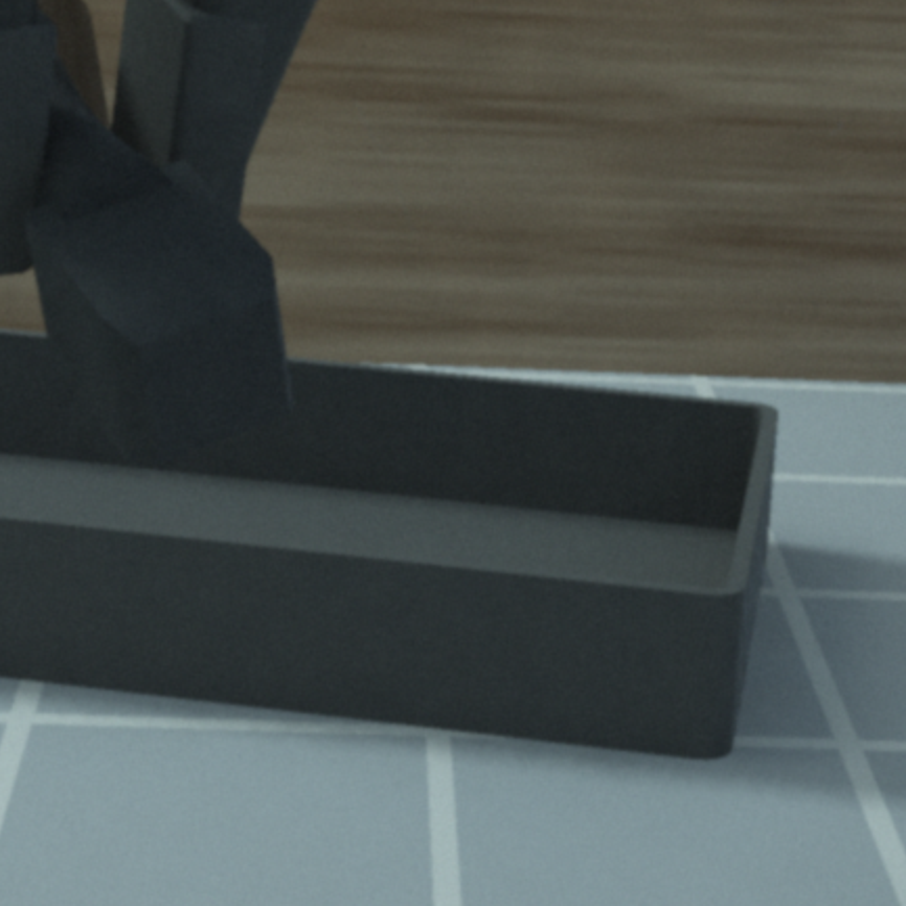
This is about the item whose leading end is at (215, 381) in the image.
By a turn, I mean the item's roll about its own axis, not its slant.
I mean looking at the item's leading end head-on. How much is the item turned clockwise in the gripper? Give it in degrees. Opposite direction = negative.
-15
